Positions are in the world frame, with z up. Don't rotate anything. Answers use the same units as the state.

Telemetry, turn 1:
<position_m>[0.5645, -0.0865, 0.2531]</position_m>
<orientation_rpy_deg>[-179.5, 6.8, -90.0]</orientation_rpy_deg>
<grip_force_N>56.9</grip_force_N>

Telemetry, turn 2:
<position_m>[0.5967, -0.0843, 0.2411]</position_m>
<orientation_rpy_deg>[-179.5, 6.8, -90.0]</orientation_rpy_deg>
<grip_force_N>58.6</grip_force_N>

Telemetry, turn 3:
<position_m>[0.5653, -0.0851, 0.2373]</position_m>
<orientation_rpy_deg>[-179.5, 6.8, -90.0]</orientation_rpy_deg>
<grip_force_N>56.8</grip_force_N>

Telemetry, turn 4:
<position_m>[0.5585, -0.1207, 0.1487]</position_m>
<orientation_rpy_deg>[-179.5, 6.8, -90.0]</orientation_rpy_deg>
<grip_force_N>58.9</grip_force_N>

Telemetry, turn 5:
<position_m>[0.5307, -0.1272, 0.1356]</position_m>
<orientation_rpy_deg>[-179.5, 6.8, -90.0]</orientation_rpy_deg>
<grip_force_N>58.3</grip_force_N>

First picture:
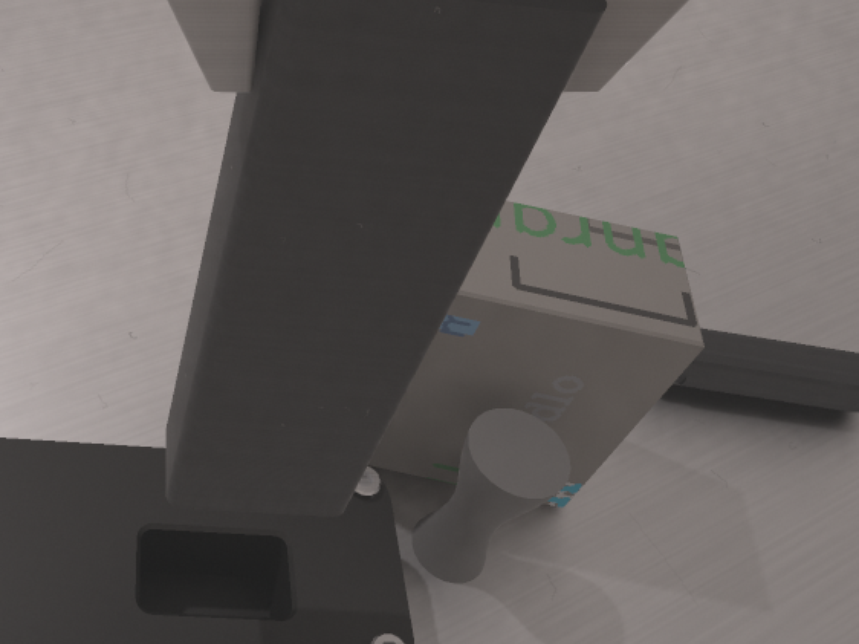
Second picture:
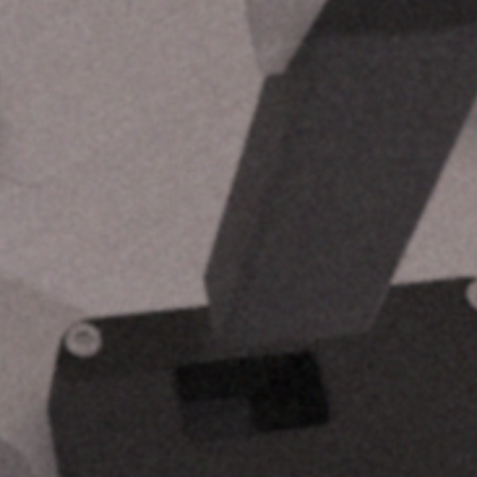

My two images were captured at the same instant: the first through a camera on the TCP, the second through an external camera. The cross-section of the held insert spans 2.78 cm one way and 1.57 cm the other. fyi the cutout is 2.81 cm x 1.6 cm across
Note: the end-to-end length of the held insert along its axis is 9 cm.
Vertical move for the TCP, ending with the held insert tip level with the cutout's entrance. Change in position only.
[0.0000, 0.0000, -0.0380]

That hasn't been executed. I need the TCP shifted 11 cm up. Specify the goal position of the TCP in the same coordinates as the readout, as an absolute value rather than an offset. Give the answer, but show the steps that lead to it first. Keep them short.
Now at [0.5307, -0.1272, 0.1356]
Move by [0.0000, 0.0000, 0.1100]
x: 0.5307 + 0.0000 = 0.5307
y: -0.1272 + 0.0000 = -0.1272
z: 0.1356 + 0.1100 = 0.2456
So: [0.5307, -0.1272, 0.2456]

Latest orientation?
[-179.5, 6.8, -90.0]
